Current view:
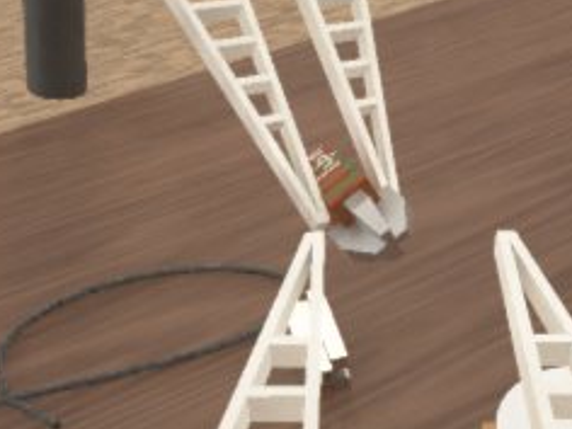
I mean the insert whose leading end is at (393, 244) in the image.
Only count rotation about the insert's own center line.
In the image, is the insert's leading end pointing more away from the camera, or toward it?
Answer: toward
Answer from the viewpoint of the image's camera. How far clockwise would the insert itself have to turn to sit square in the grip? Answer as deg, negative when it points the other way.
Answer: 31
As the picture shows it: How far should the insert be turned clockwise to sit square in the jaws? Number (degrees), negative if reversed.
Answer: 31
